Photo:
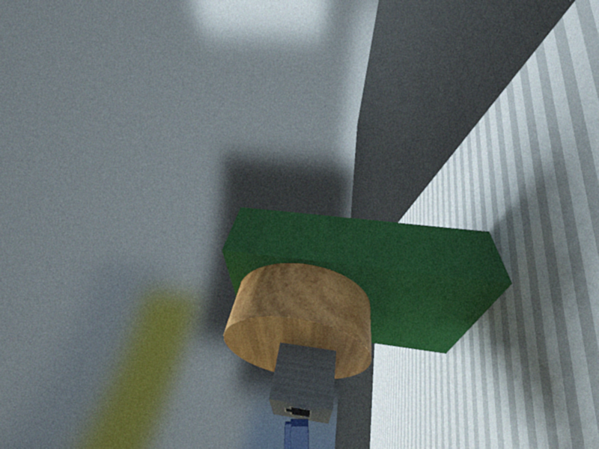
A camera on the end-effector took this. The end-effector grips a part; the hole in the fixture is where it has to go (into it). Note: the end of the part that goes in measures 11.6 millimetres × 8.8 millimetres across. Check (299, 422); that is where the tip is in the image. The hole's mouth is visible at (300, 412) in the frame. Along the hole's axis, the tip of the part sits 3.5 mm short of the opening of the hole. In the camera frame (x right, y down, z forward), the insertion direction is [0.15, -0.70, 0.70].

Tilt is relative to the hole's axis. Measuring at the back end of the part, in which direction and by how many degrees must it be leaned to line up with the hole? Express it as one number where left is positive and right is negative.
+8°
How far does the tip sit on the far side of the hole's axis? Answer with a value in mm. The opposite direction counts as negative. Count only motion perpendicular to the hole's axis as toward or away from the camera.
-0.2
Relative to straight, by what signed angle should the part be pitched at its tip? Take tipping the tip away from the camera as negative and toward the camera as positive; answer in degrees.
+3°
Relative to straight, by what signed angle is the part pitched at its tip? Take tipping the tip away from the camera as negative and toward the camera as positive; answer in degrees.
-3°
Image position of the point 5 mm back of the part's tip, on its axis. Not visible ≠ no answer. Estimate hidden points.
(299, 438)
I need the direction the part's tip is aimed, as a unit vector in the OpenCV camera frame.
[0.00, -0.67, 0.74]
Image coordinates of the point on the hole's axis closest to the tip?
(299, 422)
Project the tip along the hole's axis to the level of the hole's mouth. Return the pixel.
(300, 412)
